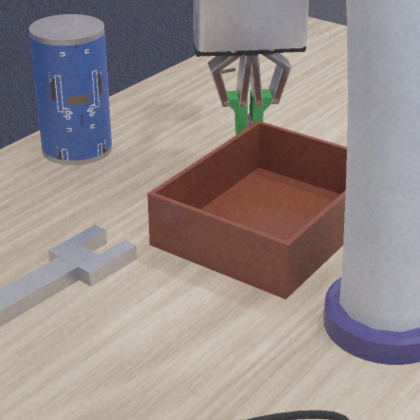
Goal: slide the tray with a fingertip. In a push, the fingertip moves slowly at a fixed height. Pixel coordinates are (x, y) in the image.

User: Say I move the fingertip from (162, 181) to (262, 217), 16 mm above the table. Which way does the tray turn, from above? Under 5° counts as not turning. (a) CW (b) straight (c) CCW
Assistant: c
